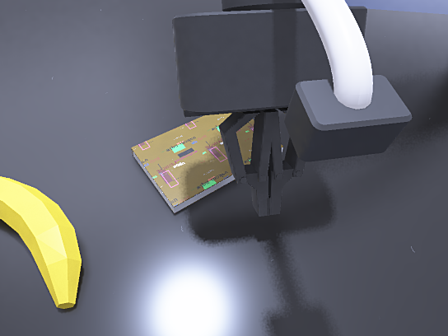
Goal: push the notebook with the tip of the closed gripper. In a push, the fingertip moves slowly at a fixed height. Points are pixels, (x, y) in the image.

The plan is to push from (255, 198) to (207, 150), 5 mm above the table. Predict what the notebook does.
It slides along with almost no turn.
